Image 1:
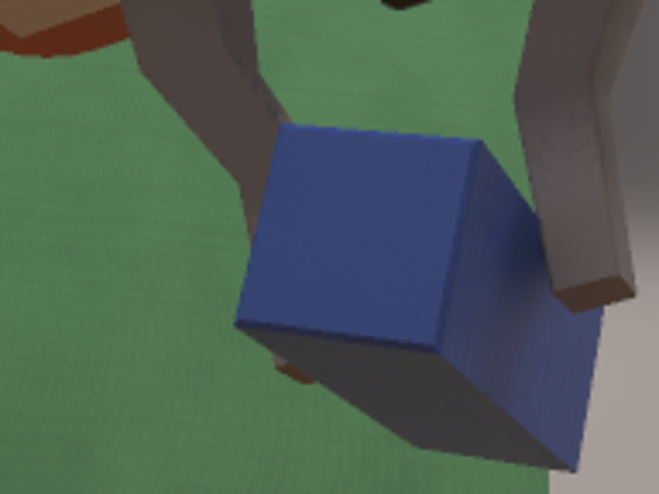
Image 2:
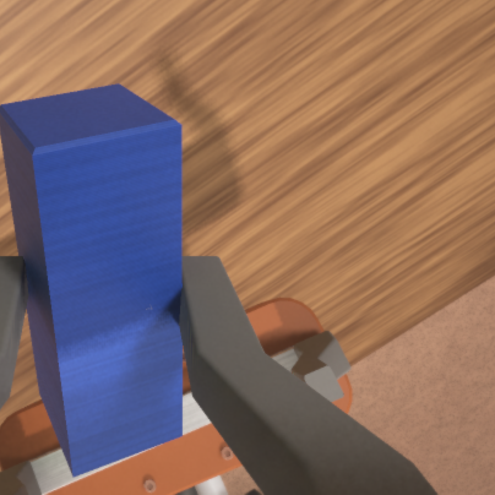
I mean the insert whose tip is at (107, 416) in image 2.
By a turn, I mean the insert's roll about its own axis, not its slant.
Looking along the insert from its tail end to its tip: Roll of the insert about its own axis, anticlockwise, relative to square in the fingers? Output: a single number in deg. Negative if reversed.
21
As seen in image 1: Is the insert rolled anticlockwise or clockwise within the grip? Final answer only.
clockwise
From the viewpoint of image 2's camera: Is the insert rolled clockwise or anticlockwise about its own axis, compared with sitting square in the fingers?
anticlockwise
